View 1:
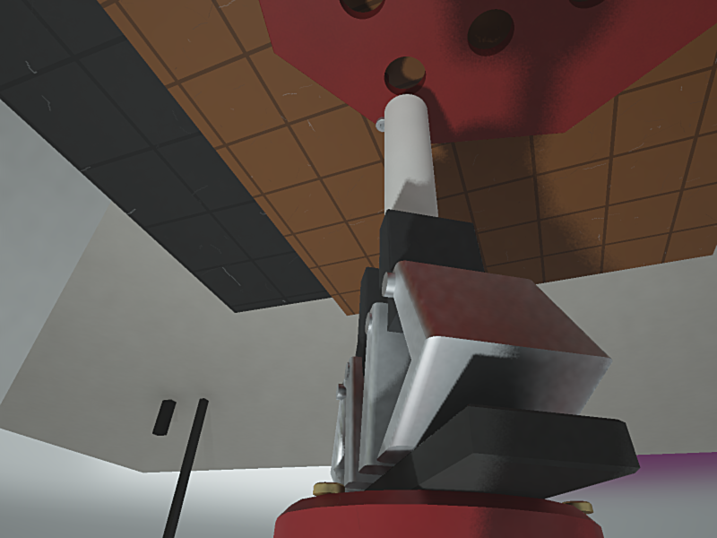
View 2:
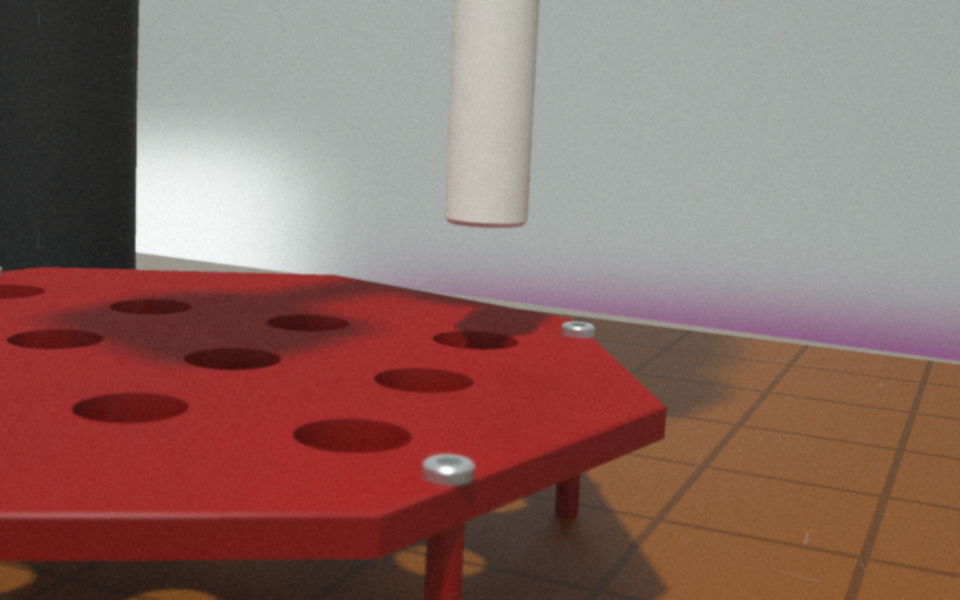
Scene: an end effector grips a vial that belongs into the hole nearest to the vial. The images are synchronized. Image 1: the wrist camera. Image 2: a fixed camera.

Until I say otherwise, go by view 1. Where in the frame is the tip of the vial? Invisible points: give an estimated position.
[405, 112]

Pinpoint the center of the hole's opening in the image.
[404, 77]

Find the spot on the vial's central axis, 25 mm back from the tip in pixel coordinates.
[407, 155]

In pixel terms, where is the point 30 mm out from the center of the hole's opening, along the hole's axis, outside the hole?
[406, 121]

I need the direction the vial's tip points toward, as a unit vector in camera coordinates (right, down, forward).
[0.03, -0.80, 0.59]

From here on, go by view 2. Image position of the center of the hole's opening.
[475, 340]

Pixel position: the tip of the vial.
[485, 223]

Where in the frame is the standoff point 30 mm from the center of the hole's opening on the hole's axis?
[483, 187]

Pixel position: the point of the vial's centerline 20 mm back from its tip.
[490, 118]

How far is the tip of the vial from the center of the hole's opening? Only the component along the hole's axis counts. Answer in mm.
23 mm

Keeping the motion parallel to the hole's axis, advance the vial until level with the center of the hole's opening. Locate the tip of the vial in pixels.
[479, 339]

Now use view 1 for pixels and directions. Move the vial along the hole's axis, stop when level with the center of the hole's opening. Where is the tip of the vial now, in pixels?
[404, 79]

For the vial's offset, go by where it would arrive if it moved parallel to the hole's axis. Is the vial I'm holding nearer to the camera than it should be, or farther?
It's farther than it should be.

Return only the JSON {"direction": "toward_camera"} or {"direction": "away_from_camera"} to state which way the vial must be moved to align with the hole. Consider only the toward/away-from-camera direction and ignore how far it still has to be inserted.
{"direction": "toward_camera"}

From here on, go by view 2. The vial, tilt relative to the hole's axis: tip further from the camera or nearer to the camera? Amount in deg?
1° nearer
